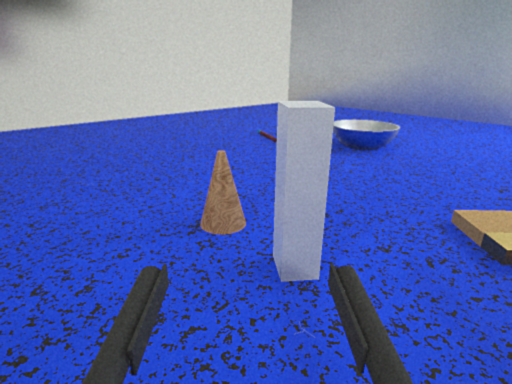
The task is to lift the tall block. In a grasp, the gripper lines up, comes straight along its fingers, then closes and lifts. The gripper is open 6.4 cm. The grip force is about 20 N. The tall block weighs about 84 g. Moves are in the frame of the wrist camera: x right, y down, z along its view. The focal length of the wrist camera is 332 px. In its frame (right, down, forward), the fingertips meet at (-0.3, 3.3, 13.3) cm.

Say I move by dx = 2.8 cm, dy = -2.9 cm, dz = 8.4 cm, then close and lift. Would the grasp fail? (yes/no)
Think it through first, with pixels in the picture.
Open fingertips: (245, 198) and (343, 198)
Their height above the table: 5.3 cm
Way in: clear.
The fingers overlap it by 1.7 cm from their tips.
Width at the pads: 2.6 cm
Once gripped, the pads press on it head-on.
Weight: about 84 g
Center of mass: (299, 193)
The pads can hold that.
Answer: no

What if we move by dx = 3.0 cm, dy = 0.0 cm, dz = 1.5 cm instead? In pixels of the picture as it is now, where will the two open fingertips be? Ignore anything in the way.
(245, 266) and (389, 265)

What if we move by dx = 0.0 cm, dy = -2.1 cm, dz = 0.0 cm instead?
(168, 221) and (328, 221)
